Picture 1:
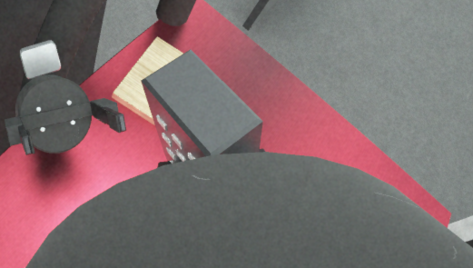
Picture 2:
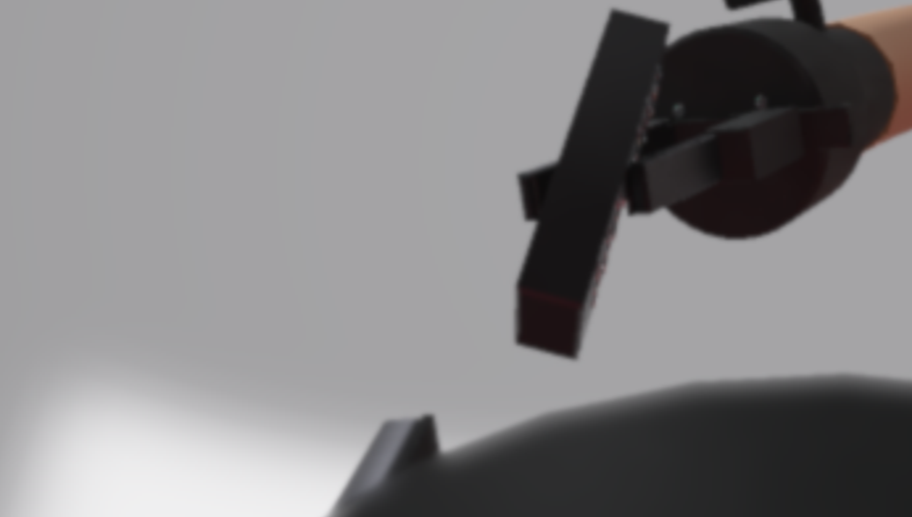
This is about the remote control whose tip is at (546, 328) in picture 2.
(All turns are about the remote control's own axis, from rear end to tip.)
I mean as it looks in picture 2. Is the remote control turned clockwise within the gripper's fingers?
yes

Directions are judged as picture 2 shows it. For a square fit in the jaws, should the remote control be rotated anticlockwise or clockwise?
anticlockwise

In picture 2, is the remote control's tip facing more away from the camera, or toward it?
toward
